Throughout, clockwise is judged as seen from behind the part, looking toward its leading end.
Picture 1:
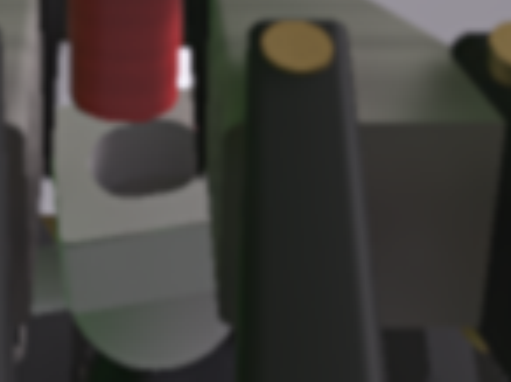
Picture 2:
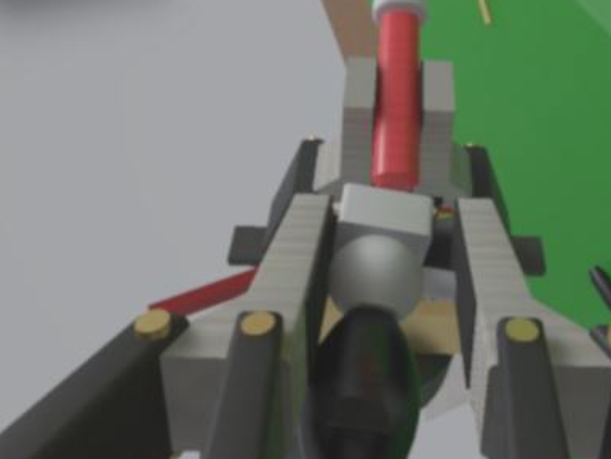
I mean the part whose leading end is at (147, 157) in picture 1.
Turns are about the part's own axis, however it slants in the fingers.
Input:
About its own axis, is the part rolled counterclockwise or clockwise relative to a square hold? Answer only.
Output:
Clockwise
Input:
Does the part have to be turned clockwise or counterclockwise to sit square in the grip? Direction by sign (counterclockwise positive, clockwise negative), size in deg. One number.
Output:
8
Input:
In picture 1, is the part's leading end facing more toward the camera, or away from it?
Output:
Toward
